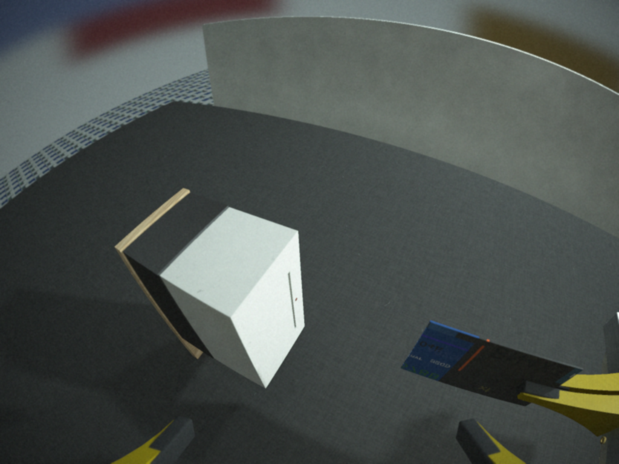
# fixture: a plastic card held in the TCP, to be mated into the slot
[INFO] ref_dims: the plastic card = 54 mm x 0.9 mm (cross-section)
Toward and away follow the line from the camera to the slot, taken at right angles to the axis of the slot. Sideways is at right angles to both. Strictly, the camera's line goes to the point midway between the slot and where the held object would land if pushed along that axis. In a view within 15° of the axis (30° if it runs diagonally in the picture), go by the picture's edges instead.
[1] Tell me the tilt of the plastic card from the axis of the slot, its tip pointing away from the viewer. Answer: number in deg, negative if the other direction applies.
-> 0
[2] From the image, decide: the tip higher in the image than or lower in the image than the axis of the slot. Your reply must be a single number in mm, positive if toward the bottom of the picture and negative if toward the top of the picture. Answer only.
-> -2.0
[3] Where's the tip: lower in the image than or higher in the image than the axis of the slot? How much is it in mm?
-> higher, 2.0 mm
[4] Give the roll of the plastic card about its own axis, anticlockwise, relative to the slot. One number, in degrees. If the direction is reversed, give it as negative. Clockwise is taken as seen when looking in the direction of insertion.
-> -1
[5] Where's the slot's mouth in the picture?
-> (292,304)
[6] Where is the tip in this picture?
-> (413,348)
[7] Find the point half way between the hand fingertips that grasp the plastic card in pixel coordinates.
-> (521,382)
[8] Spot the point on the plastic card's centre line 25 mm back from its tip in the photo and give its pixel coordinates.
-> (458,363)
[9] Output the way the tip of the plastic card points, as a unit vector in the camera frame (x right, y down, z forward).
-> [-0.89, -0.30, 0.34]
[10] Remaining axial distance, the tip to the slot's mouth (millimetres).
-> 66.9 mm
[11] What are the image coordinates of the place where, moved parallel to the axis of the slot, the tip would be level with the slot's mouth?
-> (294,301)
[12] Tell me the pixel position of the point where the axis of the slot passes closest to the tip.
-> (412,351)
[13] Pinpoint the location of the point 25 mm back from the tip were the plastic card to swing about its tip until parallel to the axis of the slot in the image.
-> (458,363)
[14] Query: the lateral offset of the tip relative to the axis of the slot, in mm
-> 2.3 mm
